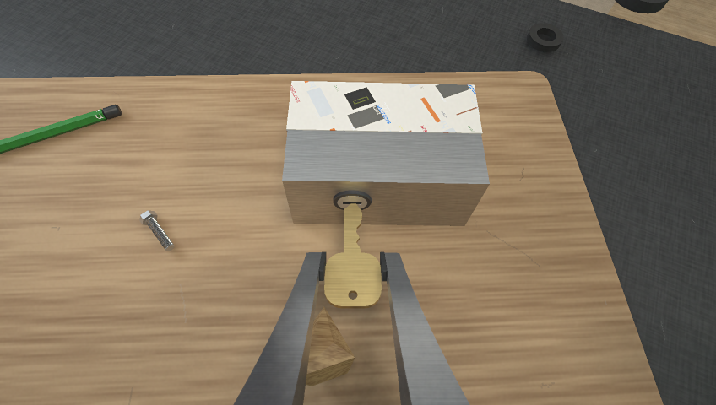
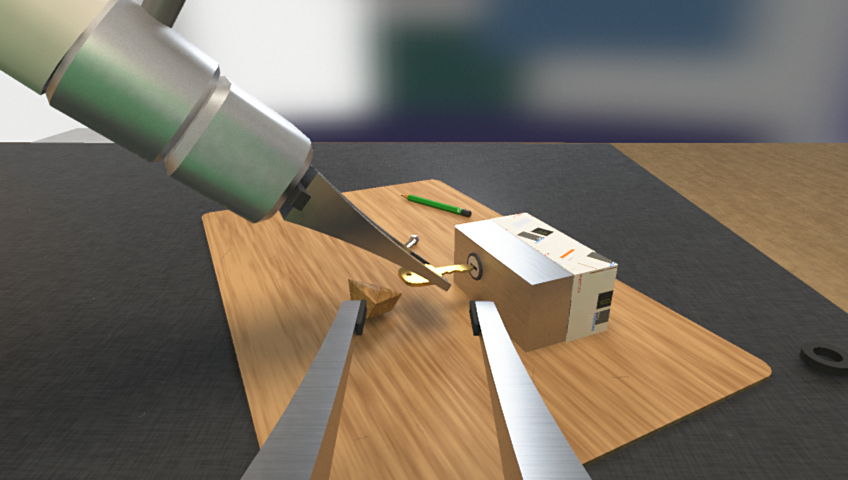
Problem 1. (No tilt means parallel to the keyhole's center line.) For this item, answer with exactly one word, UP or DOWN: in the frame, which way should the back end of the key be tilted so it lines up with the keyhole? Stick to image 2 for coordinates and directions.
DOWN
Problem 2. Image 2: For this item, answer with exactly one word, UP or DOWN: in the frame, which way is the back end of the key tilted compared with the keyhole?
UP
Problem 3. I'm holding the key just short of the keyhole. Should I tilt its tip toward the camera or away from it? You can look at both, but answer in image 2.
Toward the camera.
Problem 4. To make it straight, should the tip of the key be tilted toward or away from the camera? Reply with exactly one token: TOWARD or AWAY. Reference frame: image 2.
TOWARD
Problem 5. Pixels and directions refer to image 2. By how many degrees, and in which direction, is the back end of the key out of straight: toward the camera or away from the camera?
2°, toward the camera
